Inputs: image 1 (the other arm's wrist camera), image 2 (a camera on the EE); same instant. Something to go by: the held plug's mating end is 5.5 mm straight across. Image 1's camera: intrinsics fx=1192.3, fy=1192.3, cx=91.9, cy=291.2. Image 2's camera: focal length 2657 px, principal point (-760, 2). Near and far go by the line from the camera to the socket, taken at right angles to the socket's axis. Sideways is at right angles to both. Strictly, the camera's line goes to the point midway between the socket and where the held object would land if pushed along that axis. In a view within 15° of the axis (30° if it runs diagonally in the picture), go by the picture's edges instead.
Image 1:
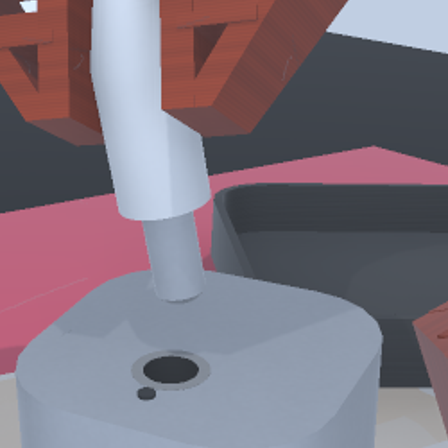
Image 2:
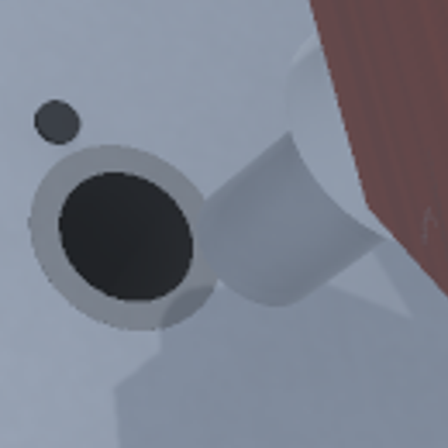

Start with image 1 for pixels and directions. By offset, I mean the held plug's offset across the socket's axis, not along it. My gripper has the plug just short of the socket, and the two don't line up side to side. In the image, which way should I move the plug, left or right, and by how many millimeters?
Left, 1 mm

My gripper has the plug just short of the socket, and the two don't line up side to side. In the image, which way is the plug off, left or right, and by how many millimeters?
Right, 1 mm

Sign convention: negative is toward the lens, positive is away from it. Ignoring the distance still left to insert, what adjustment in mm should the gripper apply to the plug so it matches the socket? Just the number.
-3

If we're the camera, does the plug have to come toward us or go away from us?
toward us

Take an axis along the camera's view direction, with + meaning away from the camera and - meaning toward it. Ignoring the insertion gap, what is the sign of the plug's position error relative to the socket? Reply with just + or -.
+

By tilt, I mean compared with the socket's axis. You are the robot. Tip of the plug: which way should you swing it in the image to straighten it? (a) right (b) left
b

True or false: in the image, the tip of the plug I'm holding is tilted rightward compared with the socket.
True

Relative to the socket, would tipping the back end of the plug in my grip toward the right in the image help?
Yes

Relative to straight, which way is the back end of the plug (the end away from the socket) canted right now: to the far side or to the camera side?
Far side
